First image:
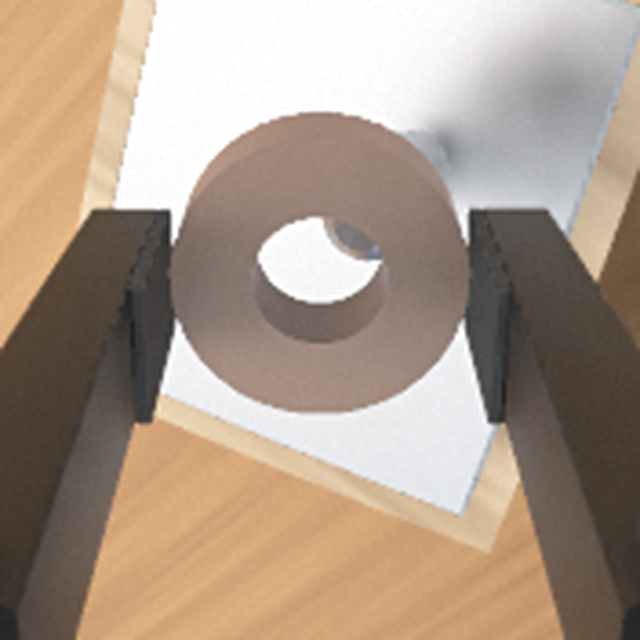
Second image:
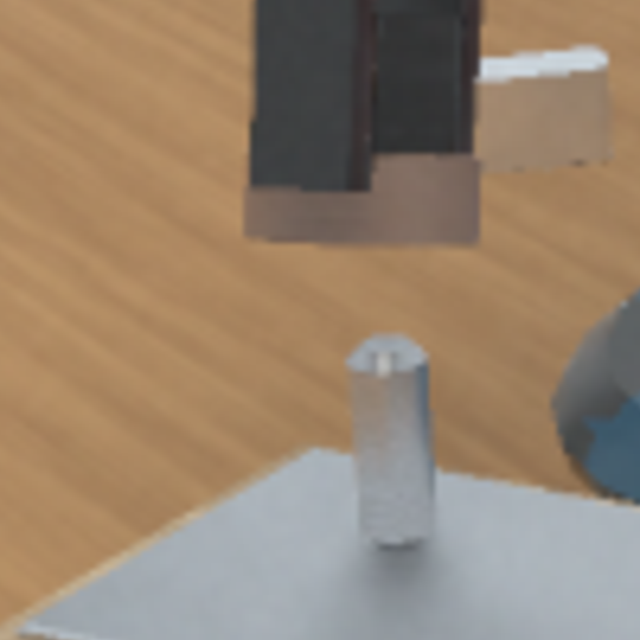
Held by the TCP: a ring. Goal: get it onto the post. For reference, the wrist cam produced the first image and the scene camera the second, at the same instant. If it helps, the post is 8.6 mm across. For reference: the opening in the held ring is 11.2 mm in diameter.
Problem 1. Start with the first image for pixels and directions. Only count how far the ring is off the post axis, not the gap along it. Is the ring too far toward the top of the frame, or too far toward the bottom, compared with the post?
Too far toward the top
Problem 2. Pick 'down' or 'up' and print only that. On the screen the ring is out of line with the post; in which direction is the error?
up
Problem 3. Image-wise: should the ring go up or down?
Down
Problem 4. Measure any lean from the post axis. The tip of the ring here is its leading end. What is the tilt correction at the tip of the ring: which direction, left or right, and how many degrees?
Right, 18.5°
